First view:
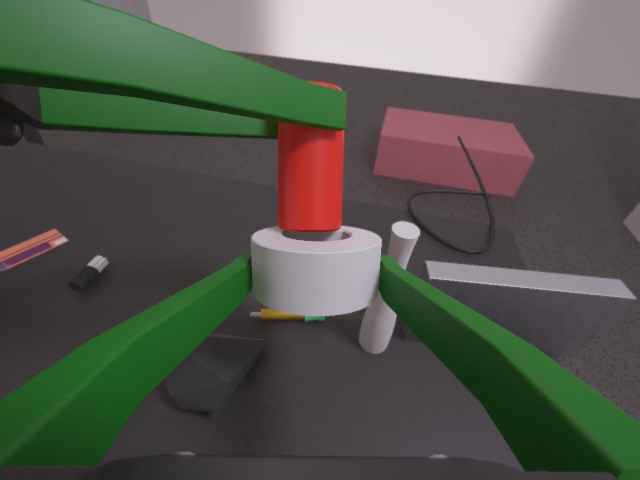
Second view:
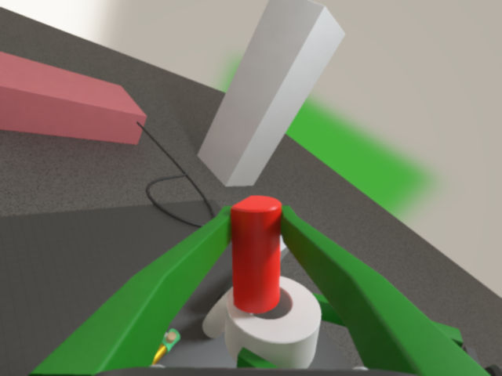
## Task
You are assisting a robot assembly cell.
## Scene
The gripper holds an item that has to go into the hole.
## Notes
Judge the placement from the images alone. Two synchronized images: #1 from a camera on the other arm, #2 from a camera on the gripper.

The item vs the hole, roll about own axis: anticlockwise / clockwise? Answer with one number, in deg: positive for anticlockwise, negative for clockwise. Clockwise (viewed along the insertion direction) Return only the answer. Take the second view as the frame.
+4

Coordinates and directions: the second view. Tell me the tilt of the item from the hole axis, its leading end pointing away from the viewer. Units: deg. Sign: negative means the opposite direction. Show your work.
Leading end at (255, 297)
50 mm back along its center line: (254, 232)
If it were straight, that would be at (260, 233)
The difference has a component of 1.1 px away from the viewer
At about 0.65 px/mm, that's 1.1 / 0.65 = 1.7 mm
Its tail end leans asin(1.7 / 50) = 2° that way, so its leading end points toward the viewer
Final answer: -2

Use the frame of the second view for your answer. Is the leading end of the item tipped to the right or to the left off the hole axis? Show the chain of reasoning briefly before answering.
Leading end at (255, 297)
50 mm back along its center line: (254, 232)
If it were straight, that would be at (260, 233)
The difference has a component of 6.0 px to the left
At about 1.5 px/mm, that's 6.0 / 1.5 = 4.0 mm
Its tail end leans asin(4.0 / 50) = 5° that way, so its leading end points to the right
Final answer: Right

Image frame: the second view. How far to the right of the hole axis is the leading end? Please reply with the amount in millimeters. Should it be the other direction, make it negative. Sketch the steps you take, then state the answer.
Leading end at (255, 297), hole at (266, 299)
Gap along the axis ≈ 0.9 mm
Pushed straight in, it lands at (255, 298)
Its miss has a component of 11.4 px to the left
Scale that way ≈ 1.4 px/mm
Offset = 11.4 / 1.4 = 8.1 mm
Final answer: -8.1
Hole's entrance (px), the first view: (316, 233)
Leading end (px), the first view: (309, 228)
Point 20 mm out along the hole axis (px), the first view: (317, 195)
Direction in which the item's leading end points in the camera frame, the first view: [-0.02, 0.99, 0.14]
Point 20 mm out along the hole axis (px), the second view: (268, 275)
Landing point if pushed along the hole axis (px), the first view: (309, 230)
